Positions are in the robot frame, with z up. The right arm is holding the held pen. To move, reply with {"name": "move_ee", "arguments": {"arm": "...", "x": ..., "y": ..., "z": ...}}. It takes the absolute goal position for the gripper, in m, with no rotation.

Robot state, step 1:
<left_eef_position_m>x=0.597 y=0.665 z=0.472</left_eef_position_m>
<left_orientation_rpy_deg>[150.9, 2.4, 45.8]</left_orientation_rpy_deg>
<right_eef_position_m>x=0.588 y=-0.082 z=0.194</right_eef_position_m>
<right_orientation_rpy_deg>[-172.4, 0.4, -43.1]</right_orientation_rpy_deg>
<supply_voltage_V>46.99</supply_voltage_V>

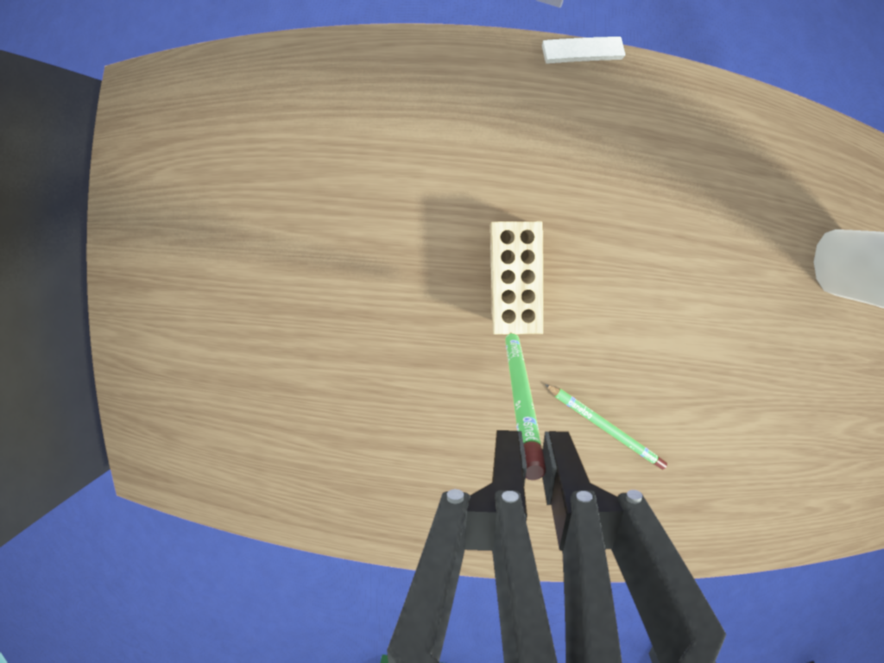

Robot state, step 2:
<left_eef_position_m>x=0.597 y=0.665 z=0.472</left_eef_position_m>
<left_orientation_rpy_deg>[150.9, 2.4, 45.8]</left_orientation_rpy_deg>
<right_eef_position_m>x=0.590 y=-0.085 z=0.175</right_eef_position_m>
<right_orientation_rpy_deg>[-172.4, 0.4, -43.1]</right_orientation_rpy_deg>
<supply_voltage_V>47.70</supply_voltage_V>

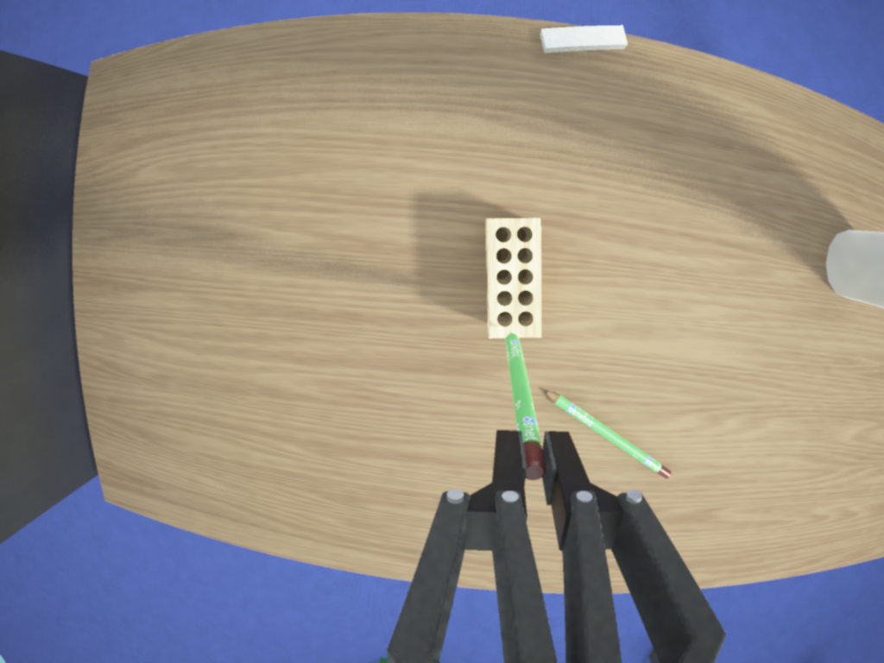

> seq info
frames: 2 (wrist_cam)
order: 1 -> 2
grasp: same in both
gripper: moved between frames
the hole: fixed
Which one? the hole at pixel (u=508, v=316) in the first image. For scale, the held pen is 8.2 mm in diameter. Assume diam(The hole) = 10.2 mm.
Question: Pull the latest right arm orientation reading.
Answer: [-172.4, 0.4, -43.1]
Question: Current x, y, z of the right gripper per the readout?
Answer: x=0.590 y=-0.085 z=0.175
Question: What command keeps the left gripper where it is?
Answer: {"name": "move_ee", "arguments": {"arm": "left", "x": 0.597, "y": 0.665, "z": 0.472}}
